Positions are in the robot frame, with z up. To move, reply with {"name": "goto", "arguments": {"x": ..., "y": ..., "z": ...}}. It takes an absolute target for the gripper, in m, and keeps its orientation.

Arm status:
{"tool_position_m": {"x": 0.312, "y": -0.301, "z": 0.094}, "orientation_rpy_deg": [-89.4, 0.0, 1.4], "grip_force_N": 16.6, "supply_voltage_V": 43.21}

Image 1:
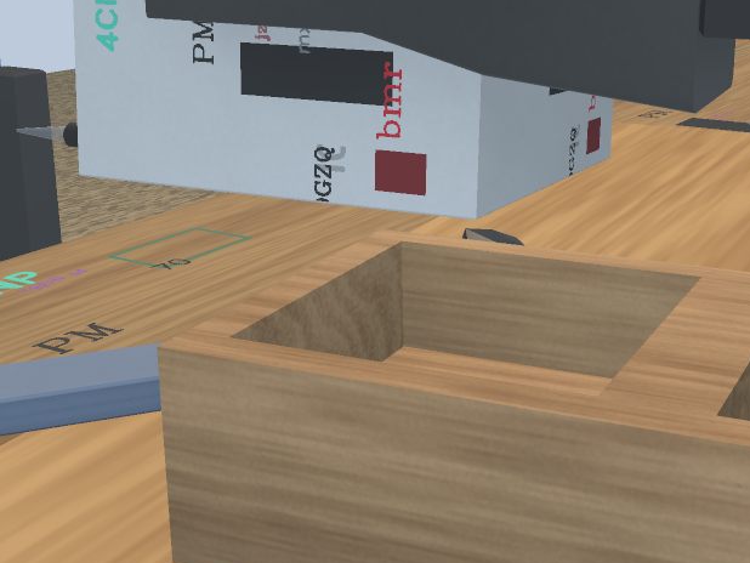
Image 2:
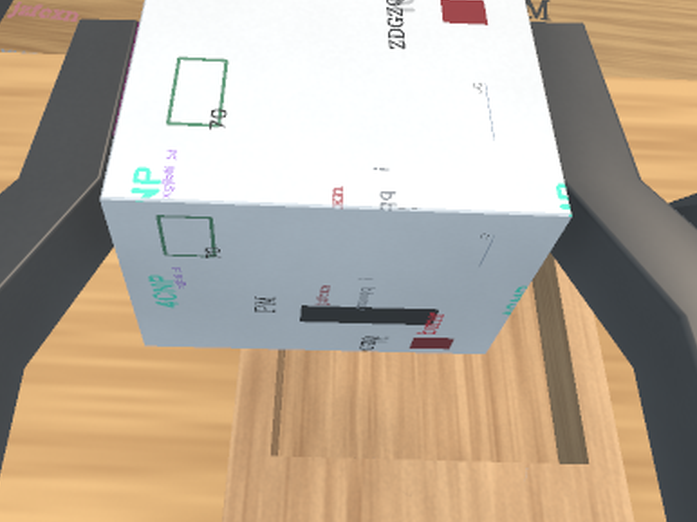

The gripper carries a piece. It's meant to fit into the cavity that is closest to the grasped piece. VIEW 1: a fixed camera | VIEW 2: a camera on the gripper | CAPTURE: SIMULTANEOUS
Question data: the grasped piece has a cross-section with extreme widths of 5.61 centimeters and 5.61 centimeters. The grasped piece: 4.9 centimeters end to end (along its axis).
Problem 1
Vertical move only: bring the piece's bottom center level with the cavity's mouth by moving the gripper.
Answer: {"name": "goto", "arguments": {"x": 0.312, "y": -0.301, "z": 0.068}}
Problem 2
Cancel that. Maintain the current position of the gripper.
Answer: {"name": "goto", "arguments": {"x": 0.312, "y": -0.301, "z": 0.094}}
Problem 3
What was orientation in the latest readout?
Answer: [-89.4, 0.0, 1.4]
